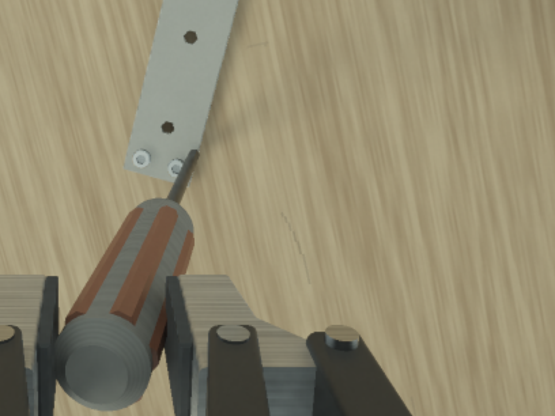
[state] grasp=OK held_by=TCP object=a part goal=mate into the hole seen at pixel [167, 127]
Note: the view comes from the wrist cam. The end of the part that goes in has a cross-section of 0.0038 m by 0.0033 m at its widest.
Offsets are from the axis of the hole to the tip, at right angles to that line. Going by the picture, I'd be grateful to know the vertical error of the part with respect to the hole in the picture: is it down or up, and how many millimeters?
Down, 8 mm
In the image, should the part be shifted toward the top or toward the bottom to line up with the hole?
Toward the top
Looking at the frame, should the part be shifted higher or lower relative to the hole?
Higher
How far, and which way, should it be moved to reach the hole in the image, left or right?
9 mm left
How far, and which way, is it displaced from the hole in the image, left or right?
9 mm right
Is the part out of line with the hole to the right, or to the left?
right
